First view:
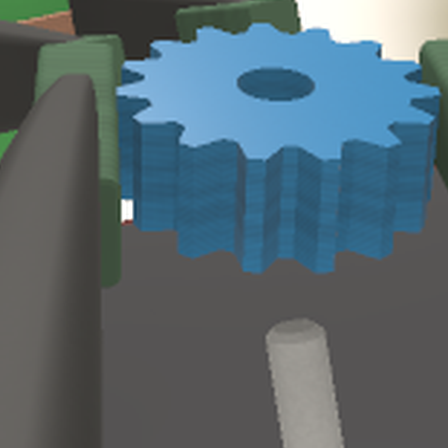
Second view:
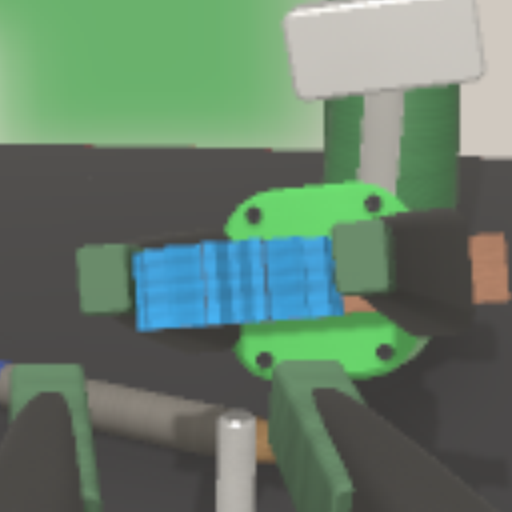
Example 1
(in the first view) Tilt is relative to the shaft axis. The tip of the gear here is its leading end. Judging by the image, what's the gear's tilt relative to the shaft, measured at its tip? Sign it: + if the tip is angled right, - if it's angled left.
-10°
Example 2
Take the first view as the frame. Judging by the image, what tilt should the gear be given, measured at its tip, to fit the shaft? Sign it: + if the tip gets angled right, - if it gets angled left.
10°
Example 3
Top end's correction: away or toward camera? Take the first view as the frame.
away
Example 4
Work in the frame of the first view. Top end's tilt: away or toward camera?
toward
